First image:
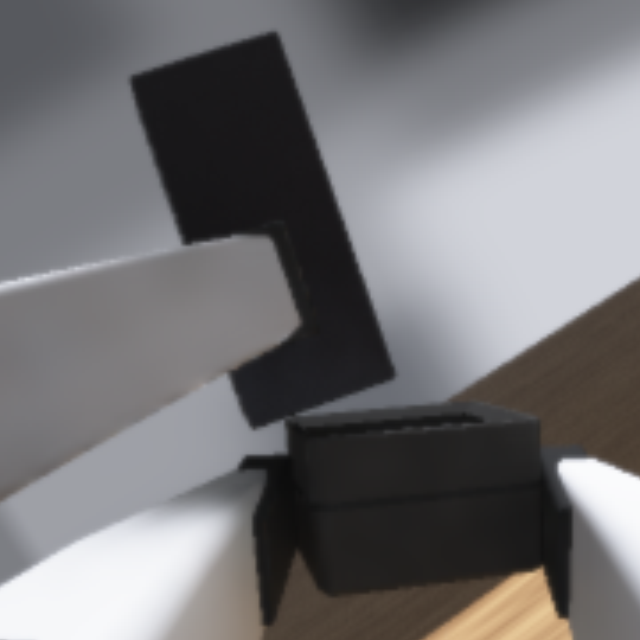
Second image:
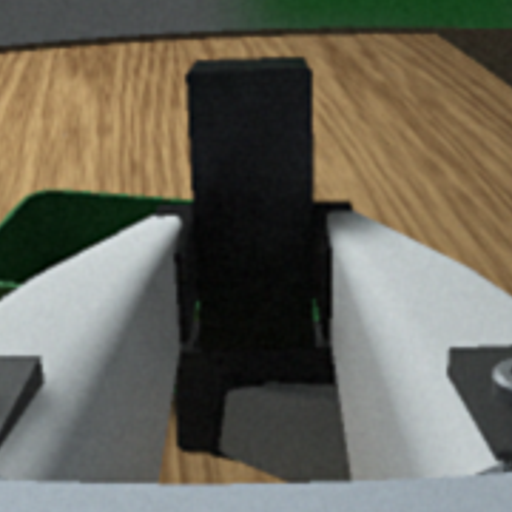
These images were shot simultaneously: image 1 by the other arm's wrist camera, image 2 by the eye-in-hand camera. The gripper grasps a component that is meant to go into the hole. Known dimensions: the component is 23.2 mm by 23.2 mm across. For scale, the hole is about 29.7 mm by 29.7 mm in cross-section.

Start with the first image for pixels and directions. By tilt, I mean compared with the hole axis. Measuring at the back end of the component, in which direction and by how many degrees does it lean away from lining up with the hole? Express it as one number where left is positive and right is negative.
+15°

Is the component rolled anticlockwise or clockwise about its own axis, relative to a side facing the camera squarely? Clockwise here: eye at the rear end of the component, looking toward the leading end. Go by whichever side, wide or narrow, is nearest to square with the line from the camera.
Anticlockwise

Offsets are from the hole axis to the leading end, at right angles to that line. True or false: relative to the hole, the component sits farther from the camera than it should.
False

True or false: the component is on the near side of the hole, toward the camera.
True
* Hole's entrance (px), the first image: (402, 416)
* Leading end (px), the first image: (315, 399)
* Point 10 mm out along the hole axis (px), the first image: (398, 355)
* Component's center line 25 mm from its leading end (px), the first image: (264, 252)
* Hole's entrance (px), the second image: (256, 332)
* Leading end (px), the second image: (257, 326)
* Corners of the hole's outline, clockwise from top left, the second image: (199, 322), (315, 321), (324, 345), (188, 346)
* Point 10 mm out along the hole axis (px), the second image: (256, 290)
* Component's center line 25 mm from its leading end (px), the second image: (254, 216)
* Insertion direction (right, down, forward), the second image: [0.02, 1.00, 0.10]
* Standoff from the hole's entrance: 4.1 mm
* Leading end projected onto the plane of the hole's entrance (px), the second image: (257, 345)
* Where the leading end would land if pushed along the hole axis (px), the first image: (317, 424)

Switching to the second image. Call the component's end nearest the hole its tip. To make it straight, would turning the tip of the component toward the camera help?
Yes
